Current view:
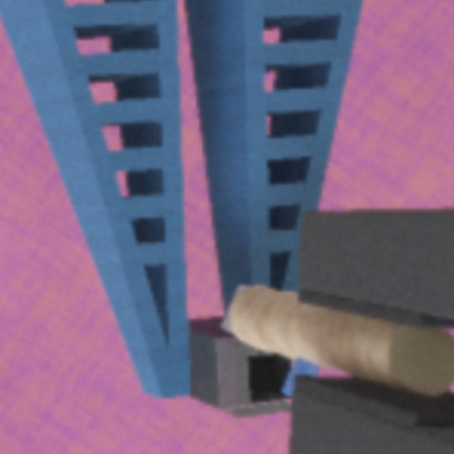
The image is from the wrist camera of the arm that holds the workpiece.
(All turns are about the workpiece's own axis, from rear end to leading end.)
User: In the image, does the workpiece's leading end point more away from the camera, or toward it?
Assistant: away
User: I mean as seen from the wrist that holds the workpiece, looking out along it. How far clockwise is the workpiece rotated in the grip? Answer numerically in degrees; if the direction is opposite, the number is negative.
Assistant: +21
